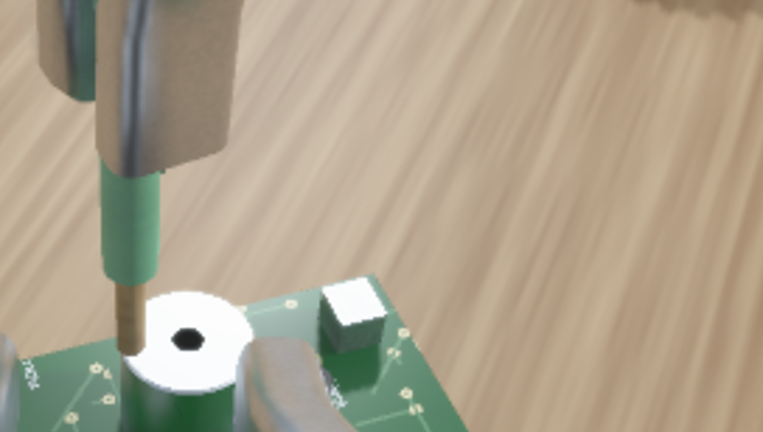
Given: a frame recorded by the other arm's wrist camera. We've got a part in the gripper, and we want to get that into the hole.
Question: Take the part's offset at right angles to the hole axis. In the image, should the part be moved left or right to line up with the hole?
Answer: Right
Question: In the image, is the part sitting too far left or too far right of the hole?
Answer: Left
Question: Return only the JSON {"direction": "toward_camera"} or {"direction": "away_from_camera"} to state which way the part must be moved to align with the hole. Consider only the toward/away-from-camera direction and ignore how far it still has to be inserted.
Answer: {"direction": "away_from_camera"}
